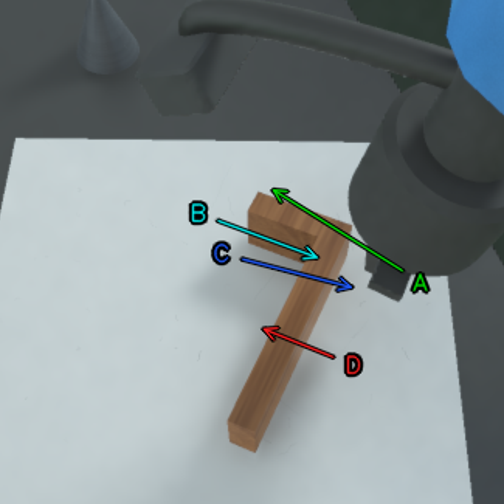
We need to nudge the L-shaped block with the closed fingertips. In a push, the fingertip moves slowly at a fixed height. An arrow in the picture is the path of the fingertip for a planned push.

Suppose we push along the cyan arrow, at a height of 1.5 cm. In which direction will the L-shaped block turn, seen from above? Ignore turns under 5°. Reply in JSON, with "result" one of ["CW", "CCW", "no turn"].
{"result": "CW"}
